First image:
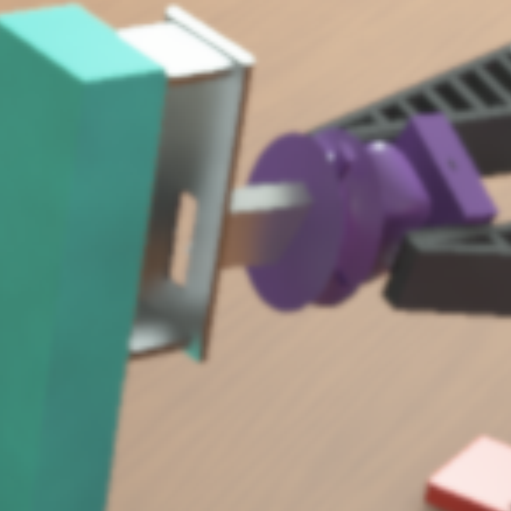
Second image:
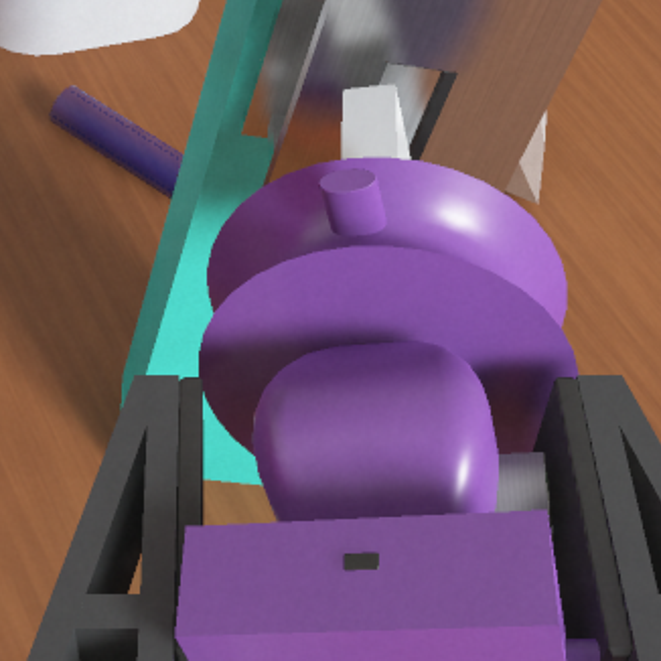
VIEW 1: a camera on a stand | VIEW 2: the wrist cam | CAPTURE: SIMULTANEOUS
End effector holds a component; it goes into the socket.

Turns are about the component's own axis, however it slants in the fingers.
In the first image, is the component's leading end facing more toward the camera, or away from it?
toward
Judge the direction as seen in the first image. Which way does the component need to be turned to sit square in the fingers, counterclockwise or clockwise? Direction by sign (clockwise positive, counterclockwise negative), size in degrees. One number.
-13
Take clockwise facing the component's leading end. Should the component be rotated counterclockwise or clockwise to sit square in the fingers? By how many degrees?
counterclockwise, 13 degrees
